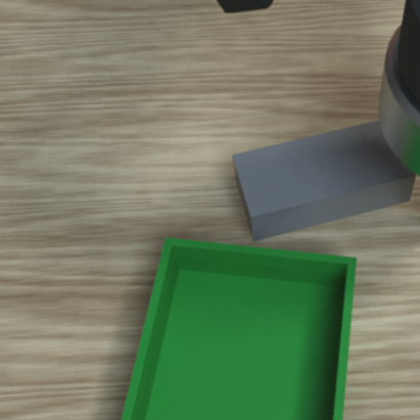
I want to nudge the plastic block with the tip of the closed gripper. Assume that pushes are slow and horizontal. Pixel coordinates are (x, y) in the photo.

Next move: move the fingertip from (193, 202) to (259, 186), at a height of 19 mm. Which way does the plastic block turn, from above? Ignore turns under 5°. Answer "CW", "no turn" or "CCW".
no turn
